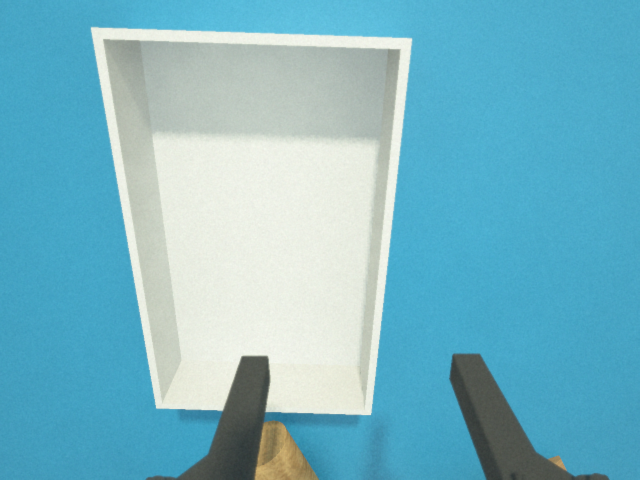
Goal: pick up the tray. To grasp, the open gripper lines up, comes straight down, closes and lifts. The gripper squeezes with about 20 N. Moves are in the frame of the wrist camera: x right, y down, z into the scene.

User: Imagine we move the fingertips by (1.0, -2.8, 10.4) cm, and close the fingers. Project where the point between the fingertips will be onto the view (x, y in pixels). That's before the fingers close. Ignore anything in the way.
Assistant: (360, 267)

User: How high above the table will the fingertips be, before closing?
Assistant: 0.9 cm

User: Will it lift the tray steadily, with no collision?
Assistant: Yes.

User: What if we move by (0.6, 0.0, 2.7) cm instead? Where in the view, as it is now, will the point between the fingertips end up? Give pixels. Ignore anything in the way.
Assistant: (368, 347)

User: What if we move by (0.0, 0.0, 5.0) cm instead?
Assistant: (349, 335)

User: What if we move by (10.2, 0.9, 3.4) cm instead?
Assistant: (599, 366)

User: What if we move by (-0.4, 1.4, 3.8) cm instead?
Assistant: (342, 375)

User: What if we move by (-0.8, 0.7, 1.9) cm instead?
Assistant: (333, 371)

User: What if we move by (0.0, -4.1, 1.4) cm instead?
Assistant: (356, 245)

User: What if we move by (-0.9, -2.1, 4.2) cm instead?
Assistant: (329, 291)

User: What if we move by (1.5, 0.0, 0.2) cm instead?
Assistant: (403, 366)
